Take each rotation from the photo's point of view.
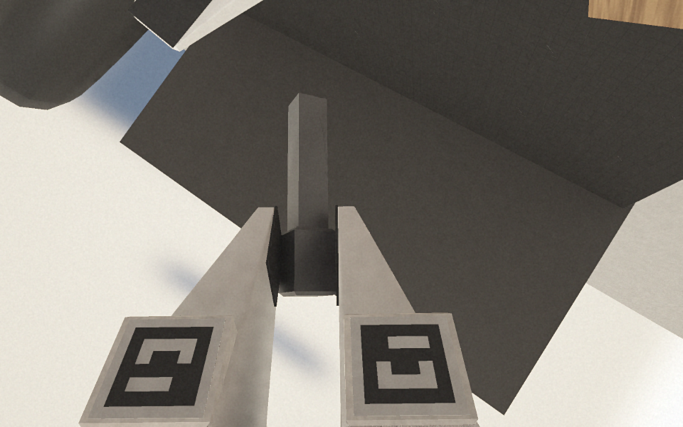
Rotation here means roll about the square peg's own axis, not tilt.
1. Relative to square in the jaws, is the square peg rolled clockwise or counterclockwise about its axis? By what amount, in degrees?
clockwise, 27°
